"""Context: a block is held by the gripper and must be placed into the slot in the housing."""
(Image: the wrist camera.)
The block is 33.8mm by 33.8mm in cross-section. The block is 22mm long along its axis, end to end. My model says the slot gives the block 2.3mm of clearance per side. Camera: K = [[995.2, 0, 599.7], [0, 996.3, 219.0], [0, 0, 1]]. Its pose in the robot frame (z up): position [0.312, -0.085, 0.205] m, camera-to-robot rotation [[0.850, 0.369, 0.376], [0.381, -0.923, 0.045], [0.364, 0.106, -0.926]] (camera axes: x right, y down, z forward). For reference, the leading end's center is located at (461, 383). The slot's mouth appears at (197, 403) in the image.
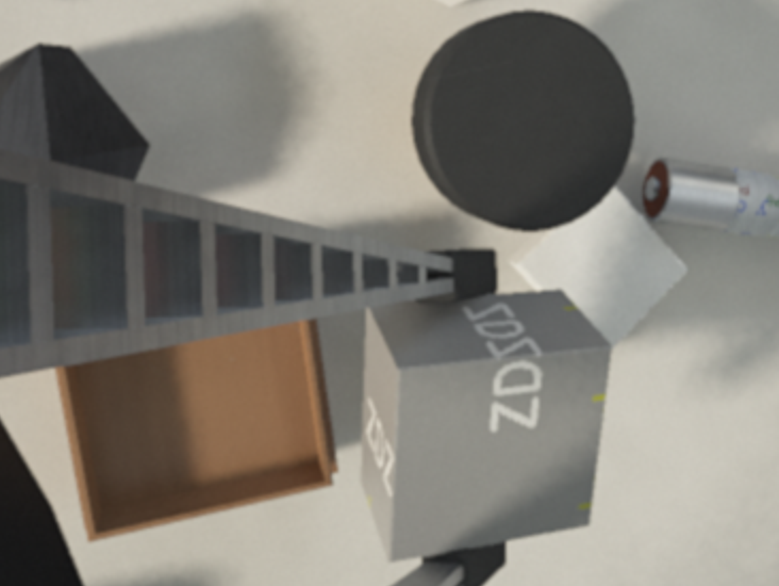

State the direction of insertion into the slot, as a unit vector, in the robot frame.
[0.00, 0.00, -1.00]
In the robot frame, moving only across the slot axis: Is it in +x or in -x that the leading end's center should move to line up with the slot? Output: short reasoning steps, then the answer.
Move right ≈ -41.4 mm, along [0.73, 0.69, 0.00]
Move away from the camera ≈ -11.1 mm, along [0.69, -0.73, 0.00]
x: -41.4 × 0.73 + -11.1 × 0.69 = -37.9 mm
So: -x
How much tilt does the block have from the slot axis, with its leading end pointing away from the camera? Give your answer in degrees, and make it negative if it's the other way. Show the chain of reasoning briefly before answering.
If it were straight, the block would be seen about 20° from end-on
It's seen about 34° from end-on
Its rear end leans 34 - 20 = 14° away from the camera, so its leading end points towards the camera
So: -14
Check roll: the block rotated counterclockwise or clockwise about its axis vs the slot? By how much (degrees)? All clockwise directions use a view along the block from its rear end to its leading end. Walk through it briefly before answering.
Across its leading end, its midline runs from (363, 394) to (551, 373)
Matched to the slot, that would run from (363, 405) to (552, 363)
So it's rolled about 7° clockwise
So: 7° clockwise
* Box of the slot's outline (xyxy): [54, 277, 325, 534]
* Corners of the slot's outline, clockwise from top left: (54, 315), (296, 277), (325, 481), (94, 534)
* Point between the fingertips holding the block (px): (481, 406)
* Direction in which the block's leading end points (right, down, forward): [-0.40, -0.35, 0.85]
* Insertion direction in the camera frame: [-0.36, -0.11, 0.93]
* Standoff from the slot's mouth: 15.9 mm
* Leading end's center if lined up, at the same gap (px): (196, 430)
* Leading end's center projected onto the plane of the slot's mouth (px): (441, 361)
